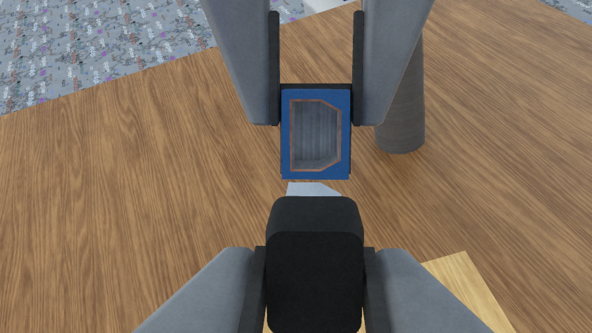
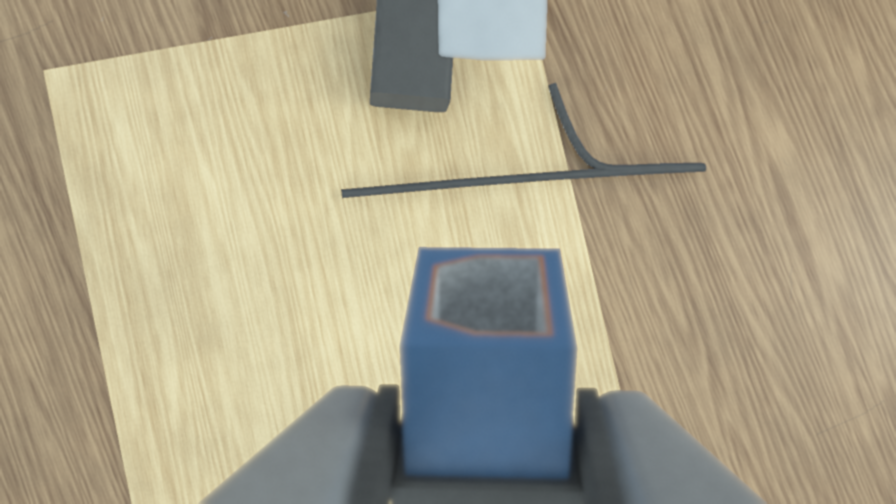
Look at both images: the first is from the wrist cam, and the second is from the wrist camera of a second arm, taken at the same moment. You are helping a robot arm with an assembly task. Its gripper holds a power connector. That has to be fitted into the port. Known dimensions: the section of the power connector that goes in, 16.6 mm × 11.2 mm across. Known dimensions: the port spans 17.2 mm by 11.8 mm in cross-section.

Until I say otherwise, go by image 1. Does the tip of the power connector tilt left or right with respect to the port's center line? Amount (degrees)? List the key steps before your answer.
Tip at (314, 219)
30 mm back along its center line: (314, 275)
If it were straight, that would be at (314, 268)
The difference has a component of 0.5 px right
At about 6.22 px/mm, that's 0.5 / 6.22 = 0.1 mm
Its tail end leans asin(0.1 / 30) = 0° that way
=> 0°
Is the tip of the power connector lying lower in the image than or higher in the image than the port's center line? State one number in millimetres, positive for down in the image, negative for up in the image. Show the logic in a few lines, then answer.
Tip at (314, 219), port at (315, 135)
Gap along the axis ≈ 23.3 mm
Pushed straight in, it lands at (315, 196)
Its miss has a component of 60.4 px down in the image
Scale that way ≈ 3.87 px/mm
Offset = 60.4 / 3.87 = 15.6 mm
=> 15.6
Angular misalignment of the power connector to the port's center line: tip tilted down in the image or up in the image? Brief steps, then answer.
Tip at (314, 219)
30 mm back along its center line: (314, 275)
If it were straight, that would be at (314, 268)
The difference has a component of 7.4 px down in the image
At about 5.93 px/mm, that's 7.4 / 5.93 = 1.2 mm
Its tail end leans asin(1.2 / 30) = 2° that way, so its tip points up in the image
=> Up
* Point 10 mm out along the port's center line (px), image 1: (315, 140)
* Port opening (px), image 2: (488, 291)
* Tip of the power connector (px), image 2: (491, 47)
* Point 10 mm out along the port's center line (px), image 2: (489, 207)
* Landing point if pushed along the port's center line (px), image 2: (489, 233)
